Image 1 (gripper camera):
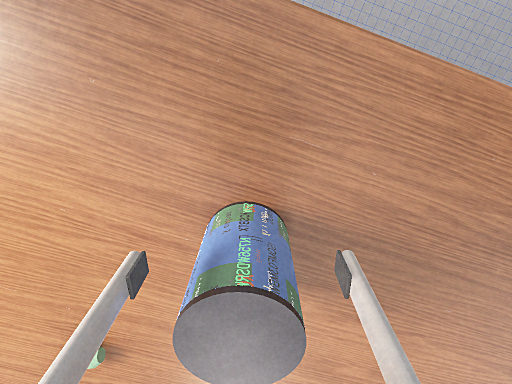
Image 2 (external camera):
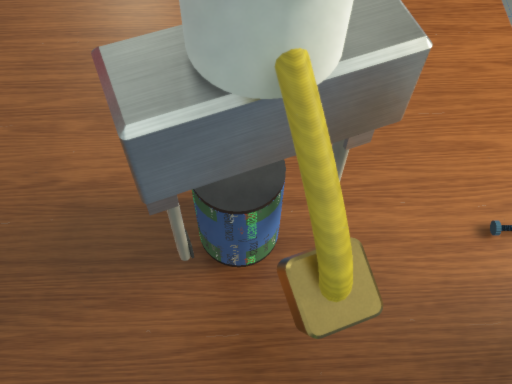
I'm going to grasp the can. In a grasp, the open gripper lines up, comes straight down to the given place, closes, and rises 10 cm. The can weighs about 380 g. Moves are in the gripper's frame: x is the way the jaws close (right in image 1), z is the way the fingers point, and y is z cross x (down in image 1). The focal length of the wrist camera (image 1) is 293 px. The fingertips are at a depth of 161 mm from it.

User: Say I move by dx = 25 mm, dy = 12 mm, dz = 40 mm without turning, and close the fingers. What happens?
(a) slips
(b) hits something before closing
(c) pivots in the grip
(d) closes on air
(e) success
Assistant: b

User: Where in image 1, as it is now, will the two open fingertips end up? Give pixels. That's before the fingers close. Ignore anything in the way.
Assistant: (206, 240) and (356, 239)

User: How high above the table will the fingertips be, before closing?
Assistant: 53 mm
